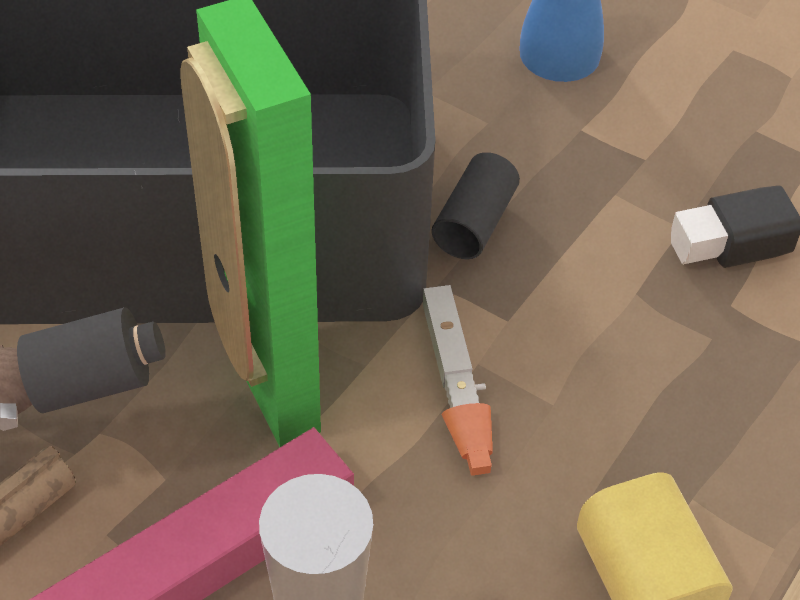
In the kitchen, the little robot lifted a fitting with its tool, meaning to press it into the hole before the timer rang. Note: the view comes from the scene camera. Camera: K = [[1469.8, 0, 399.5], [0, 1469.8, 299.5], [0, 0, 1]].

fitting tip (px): (159, 340)
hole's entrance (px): (221, 273)
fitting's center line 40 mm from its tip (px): (12, 379)
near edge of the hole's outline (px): (225, 271)
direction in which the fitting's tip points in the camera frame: [0.96, -0.26, -0.05]
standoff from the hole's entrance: 19.7 mm
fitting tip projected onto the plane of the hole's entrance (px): (230, 315)
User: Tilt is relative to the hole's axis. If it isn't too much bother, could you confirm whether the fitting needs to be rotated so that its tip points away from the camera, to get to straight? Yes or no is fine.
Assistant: Yes
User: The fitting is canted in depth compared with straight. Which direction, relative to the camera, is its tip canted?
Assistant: Toward the camera
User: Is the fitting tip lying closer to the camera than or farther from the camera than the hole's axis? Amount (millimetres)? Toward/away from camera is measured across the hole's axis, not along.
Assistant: farther, 8.2 mm
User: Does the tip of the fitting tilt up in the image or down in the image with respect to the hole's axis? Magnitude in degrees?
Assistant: down, 4°
